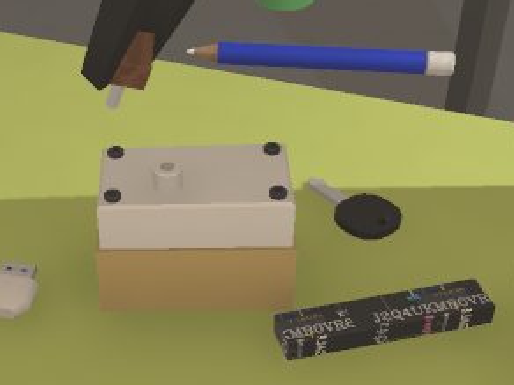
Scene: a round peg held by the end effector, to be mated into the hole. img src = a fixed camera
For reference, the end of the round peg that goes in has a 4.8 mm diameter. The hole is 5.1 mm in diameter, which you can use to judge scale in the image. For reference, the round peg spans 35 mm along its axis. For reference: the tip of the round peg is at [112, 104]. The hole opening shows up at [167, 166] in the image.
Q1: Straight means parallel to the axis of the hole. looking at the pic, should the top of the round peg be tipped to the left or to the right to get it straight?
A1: left
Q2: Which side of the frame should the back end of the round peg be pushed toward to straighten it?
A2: Left
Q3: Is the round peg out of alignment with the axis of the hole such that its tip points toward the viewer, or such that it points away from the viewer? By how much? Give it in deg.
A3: away, 26°
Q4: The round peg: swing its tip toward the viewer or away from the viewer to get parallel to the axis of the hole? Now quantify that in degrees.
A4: toward, 26°
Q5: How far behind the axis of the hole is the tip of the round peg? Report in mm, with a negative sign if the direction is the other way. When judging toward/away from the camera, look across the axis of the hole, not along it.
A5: 14
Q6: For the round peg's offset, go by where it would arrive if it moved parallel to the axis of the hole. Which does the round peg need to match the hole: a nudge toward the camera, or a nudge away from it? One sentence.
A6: It needs a nudge toward the camera.
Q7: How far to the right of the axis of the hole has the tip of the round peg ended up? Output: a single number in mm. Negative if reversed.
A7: -19
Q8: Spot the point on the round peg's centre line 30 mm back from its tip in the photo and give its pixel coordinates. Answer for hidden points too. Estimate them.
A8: [129, 55]
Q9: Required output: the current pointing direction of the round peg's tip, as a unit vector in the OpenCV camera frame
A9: [-0.15, 0.43, 0.89]
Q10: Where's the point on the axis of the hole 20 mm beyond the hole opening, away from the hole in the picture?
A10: [166, 118]
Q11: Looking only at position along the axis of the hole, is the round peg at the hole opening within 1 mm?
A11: no
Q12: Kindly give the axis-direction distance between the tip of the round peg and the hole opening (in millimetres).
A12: 18 mm
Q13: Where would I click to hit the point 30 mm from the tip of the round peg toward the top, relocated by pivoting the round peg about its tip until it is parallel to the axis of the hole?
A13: [106, 27]
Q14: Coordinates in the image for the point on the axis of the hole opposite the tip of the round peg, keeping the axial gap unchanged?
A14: [166, 123]
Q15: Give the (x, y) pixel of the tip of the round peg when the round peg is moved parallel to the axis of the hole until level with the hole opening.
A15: [115, 146]
